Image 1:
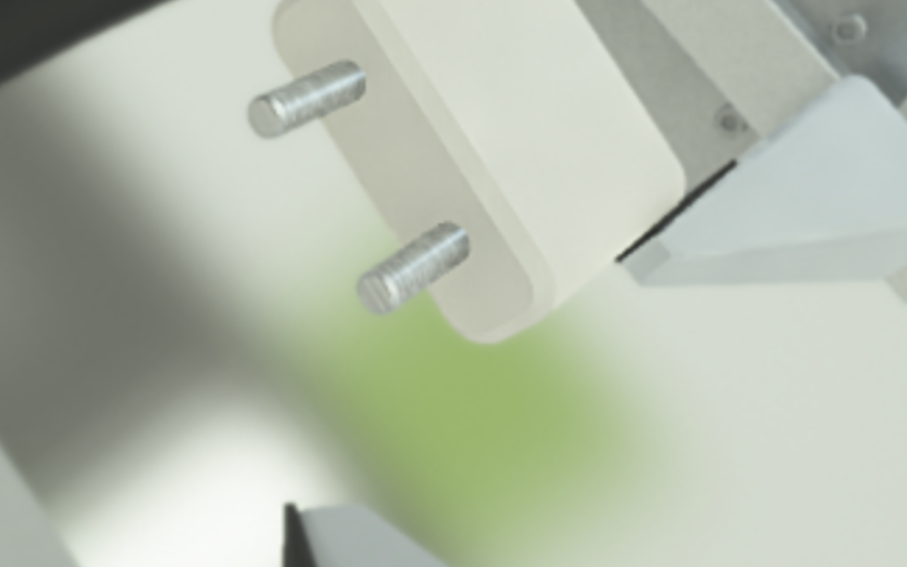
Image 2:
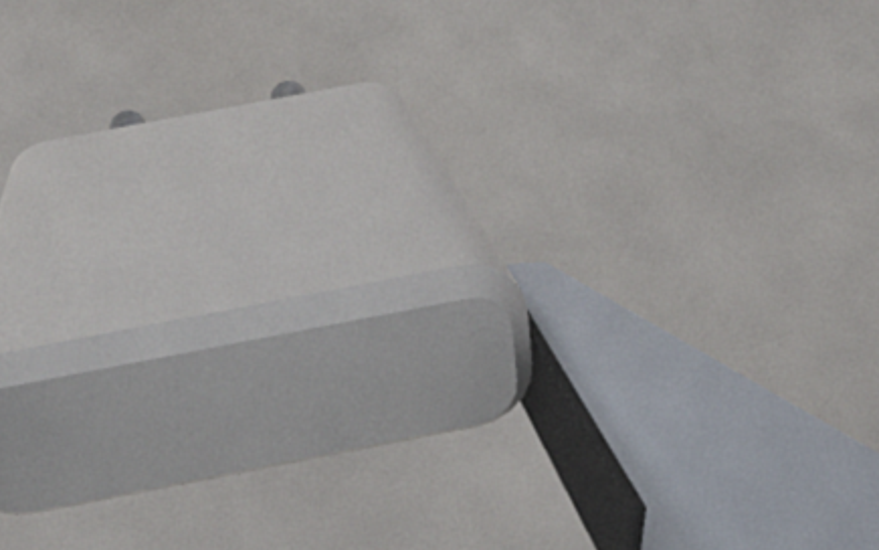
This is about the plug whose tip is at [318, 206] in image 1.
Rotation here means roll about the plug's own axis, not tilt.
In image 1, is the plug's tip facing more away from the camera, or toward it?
Toward

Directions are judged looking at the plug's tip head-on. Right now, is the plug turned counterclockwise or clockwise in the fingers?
Clockwise
